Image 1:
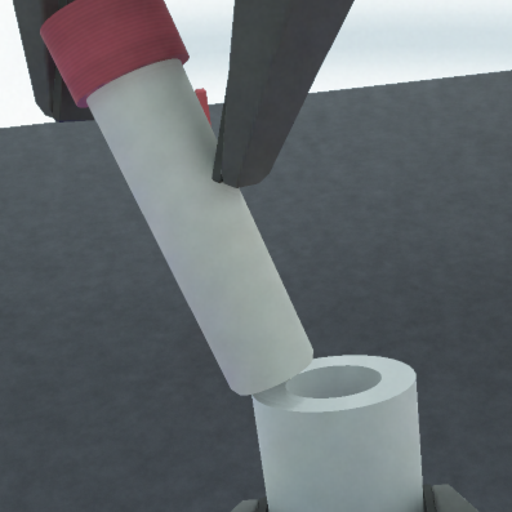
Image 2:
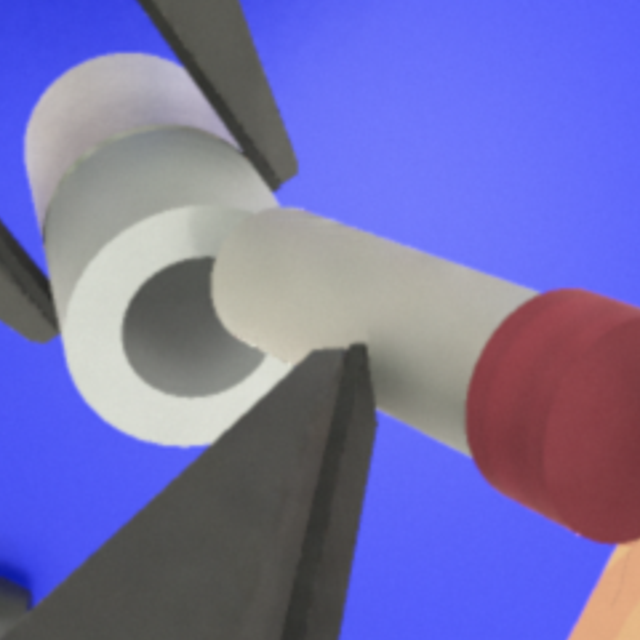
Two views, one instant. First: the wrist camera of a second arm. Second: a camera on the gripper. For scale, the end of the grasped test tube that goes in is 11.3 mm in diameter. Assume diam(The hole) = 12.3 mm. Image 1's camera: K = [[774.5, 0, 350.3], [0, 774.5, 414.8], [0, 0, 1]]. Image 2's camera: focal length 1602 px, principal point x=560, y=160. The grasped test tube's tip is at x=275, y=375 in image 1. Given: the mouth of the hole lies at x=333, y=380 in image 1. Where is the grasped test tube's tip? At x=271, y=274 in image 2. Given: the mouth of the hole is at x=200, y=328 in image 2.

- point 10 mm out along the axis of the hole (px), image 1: x=325, y=303
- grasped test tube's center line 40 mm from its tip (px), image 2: x=588, y=409
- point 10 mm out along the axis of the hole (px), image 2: x=221, y=381
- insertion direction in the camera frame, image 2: [-0.36, -0.30, 0.88]
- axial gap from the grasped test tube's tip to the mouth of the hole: 1.7 mm
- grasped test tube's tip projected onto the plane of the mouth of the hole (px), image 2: x=267, y=266
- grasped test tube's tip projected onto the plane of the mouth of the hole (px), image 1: x=277, y=388

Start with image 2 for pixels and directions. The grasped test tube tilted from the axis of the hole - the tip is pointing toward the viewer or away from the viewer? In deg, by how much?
away, 1°

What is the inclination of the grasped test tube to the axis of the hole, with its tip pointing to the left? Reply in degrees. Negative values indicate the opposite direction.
18

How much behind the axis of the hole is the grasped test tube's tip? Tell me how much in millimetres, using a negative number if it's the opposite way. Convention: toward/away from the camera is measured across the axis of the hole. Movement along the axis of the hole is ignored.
-2.4

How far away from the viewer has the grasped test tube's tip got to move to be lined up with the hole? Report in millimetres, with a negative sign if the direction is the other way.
2.4

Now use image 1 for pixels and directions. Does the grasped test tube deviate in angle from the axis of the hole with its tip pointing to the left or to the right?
right

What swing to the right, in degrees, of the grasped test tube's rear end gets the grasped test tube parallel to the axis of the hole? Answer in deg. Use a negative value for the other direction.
18

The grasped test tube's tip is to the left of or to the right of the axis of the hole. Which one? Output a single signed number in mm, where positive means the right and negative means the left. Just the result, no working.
-7.2

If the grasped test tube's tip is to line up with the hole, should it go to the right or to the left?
right
